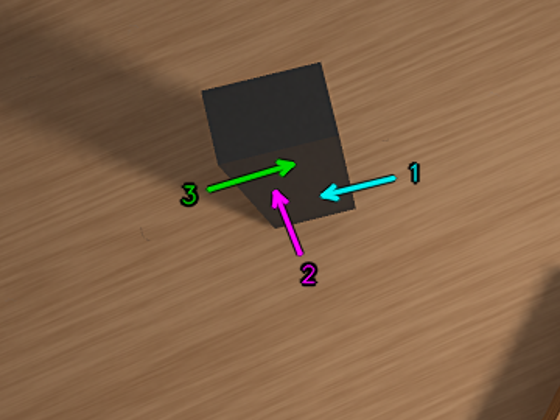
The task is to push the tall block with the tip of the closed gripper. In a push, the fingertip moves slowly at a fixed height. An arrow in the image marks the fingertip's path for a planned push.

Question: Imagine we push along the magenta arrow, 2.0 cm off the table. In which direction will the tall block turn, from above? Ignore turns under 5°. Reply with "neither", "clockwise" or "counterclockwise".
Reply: clockwise
